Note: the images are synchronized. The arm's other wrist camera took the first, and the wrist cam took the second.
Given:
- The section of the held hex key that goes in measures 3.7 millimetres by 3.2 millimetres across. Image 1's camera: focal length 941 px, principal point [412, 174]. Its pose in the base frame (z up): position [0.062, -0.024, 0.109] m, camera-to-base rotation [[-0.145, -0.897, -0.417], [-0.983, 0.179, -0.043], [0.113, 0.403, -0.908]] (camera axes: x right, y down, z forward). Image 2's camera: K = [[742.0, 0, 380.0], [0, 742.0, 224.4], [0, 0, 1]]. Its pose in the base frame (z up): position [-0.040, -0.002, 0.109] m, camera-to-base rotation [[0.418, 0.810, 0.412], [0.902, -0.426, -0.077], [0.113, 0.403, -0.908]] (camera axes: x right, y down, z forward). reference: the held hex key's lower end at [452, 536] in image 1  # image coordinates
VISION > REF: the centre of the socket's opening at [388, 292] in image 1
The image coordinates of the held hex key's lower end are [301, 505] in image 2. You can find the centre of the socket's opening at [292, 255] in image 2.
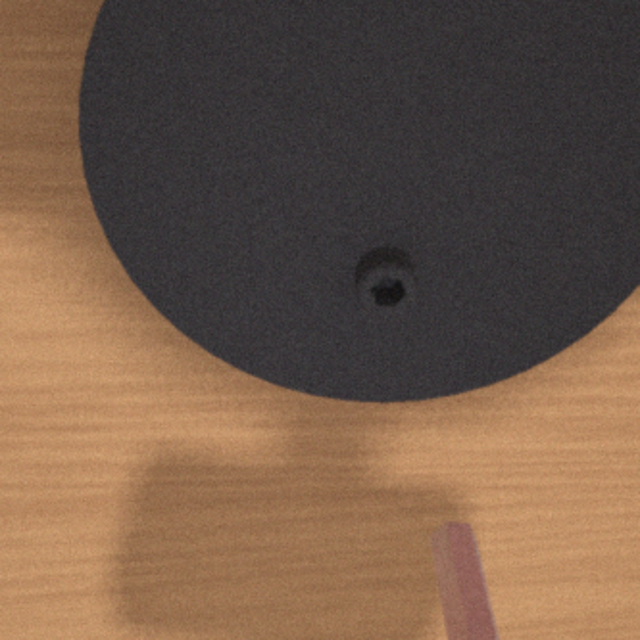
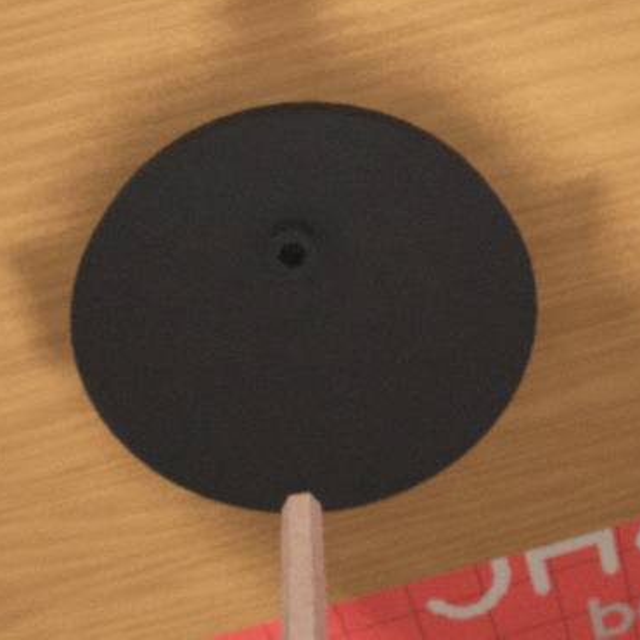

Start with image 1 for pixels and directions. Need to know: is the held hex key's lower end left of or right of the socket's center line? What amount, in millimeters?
1.7 mm right
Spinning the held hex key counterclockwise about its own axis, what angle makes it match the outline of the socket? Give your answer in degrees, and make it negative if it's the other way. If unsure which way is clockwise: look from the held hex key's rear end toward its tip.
0
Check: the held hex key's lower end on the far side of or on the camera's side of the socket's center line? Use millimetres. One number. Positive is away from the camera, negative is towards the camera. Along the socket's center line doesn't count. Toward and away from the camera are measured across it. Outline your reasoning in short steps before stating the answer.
Image 1: tip at [452, 536], socket at [388, 292]
Image 2: tip at [301, 505], socket at [292, 255]
Let g be the gap along the axis, d the offset away from image 1's camera, and s the offset to the right in image 1
s ≈ 1.7 mm
In image 1 it looks 19.2 mm out along the axis: 0.52 g + 0.85 d - 0.01 s = 19.2
In image 2 it looks 23.6 mm out along the axis: 0.44 g - 0.8 d + 0.41 s = 23.6
Solving: g = 44.1 mm, d = -4.4 mm
=> -4.4
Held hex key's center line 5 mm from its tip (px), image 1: [463, 588]
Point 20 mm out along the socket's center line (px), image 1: [406, 393]
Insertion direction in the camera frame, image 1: [-0.11, -0.40, 0.91]
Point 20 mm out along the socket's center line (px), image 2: [293, 328]
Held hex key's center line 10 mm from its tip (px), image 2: [303, 596]
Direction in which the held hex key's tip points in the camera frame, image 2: [-0.11, -0.40, 0.91]
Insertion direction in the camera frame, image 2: [-0.11, -0.40, 0.91]
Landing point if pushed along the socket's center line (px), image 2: [296, 283]
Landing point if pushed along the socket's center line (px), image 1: [396, 258]
